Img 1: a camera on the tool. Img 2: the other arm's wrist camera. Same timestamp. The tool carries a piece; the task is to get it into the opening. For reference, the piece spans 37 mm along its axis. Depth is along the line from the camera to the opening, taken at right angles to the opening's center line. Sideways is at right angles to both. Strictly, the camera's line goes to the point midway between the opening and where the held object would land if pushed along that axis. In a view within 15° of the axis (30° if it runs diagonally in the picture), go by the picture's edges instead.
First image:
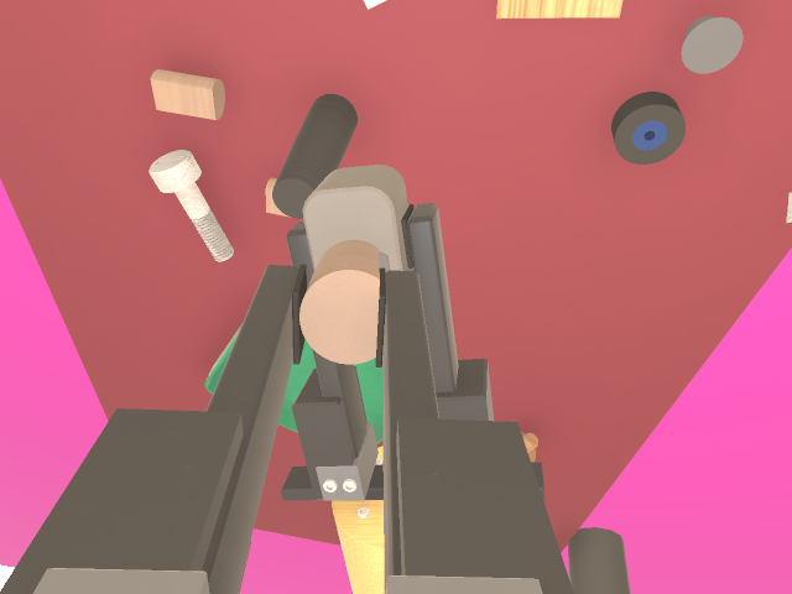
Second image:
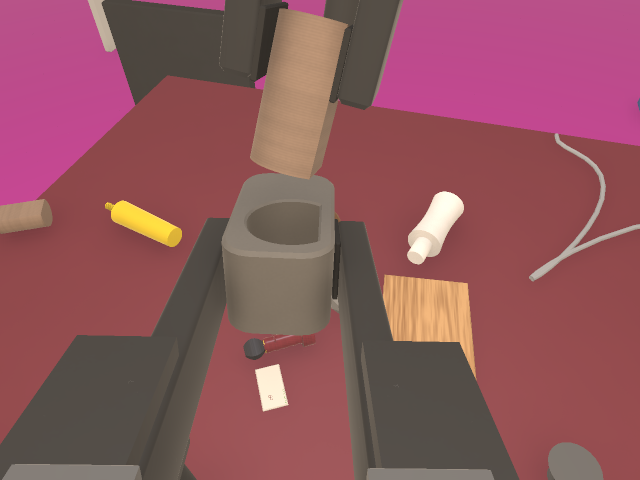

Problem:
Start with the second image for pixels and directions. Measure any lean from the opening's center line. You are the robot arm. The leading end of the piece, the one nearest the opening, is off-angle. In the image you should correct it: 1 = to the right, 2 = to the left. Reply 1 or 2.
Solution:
1
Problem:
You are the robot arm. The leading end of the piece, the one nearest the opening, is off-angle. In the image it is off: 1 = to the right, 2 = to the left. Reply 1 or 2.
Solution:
2
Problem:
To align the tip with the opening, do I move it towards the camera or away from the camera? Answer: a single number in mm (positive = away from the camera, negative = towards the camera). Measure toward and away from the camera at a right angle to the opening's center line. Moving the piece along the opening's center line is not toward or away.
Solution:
-8.6
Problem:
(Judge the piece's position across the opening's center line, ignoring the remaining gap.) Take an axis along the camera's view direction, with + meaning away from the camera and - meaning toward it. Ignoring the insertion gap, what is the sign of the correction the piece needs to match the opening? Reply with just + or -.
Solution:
-
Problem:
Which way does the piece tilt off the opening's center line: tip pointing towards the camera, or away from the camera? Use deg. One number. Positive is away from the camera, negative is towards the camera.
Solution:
-9
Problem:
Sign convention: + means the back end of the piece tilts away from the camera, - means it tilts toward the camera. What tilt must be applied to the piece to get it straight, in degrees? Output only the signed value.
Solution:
-9
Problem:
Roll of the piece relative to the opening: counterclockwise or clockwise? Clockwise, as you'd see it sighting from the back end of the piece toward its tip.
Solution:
Clockwise
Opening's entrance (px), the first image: (368, 286)
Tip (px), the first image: (354, 279)
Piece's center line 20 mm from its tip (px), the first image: (352, 297)
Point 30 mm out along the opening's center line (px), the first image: (347, 333)
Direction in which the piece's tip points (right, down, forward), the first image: [-0.03, -0.28, 0.96]
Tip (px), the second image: (292, 165)
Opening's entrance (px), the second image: (292, 220)
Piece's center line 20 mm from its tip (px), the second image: (309, 92)
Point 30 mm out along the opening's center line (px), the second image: (292, 111)
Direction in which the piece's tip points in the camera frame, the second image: [-0.24, 0.91, 0.35]
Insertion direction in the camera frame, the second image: [-0.03, 0.86, 0.51]
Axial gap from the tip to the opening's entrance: 12.4 mm
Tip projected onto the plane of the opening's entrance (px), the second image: (292, 205)
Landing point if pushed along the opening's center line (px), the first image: (362, 262)
